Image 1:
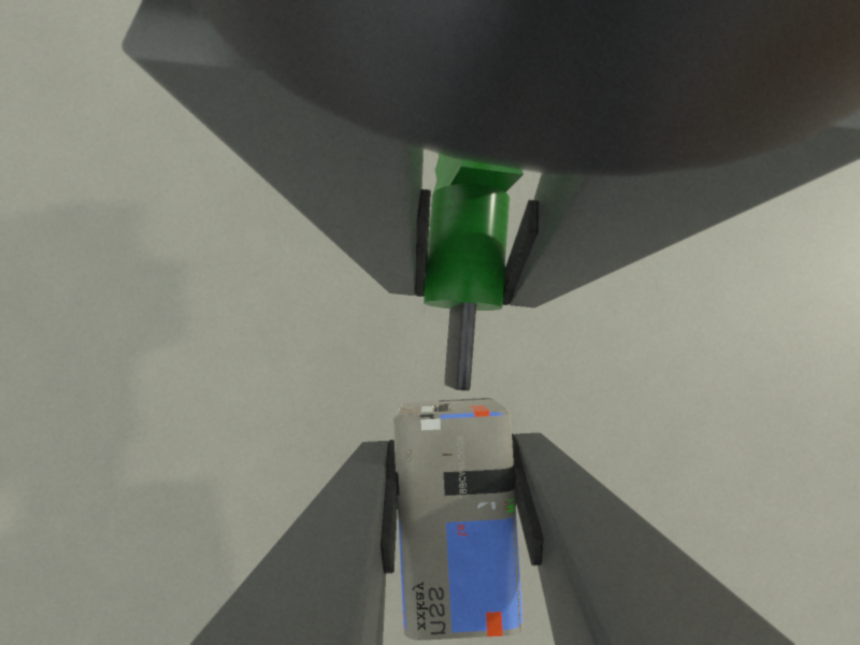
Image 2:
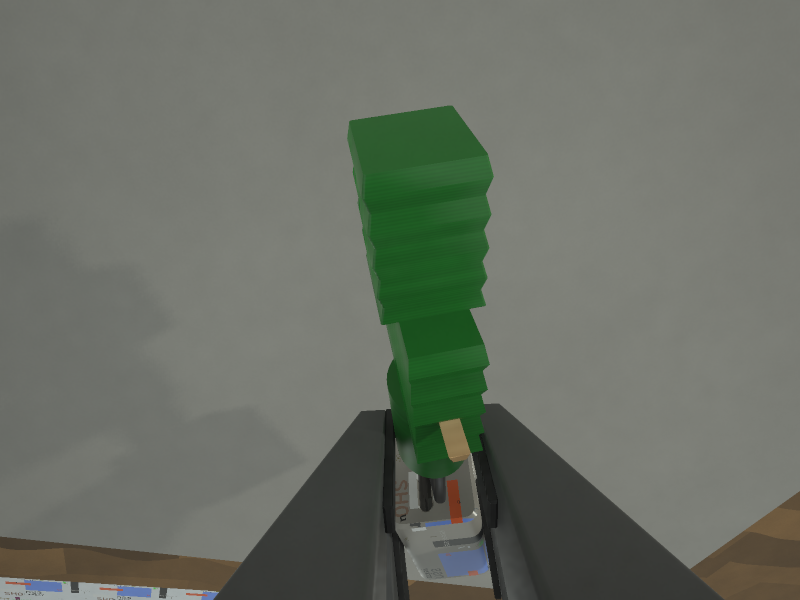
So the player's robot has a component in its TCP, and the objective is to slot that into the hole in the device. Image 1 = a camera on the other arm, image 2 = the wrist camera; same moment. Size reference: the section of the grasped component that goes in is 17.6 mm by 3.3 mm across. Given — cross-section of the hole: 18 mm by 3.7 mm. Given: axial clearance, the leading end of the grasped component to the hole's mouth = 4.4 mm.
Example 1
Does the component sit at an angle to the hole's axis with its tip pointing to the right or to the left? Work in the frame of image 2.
Left
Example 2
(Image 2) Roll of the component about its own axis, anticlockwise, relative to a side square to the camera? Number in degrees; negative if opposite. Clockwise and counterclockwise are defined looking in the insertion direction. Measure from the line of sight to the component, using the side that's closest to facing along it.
10
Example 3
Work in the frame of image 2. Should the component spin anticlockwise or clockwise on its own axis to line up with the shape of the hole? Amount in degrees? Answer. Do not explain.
Clockwise, 9 degrees
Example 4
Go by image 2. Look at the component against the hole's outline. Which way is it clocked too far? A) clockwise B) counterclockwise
B
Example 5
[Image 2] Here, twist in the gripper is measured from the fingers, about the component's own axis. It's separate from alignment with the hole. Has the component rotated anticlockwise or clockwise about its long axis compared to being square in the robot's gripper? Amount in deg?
Anticlockwise, 9 degrees
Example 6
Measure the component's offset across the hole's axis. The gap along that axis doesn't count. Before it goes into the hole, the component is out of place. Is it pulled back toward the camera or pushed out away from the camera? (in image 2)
Pulled back
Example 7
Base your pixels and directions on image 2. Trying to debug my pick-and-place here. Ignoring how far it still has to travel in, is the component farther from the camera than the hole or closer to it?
Closer
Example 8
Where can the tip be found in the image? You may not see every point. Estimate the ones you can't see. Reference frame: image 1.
(456,387)
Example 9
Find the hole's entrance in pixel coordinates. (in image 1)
(441,407)
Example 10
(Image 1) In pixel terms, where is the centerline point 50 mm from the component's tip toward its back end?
(471,178)
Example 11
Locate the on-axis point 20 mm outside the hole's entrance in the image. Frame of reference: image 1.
(437,322)
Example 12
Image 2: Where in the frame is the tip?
(434,475)
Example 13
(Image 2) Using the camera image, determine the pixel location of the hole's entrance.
(424,480)
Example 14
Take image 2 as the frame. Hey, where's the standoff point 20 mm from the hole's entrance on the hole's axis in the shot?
(411,446)
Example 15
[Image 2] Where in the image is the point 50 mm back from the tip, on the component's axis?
(427,363)
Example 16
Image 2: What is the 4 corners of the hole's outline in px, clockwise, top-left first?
(416,453), (428,452), (432,509), (419,511)
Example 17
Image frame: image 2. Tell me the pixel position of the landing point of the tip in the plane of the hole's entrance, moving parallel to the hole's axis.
(436,482)
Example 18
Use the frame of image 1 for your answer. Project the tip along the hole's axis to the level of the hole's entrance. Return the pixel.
(457,406)
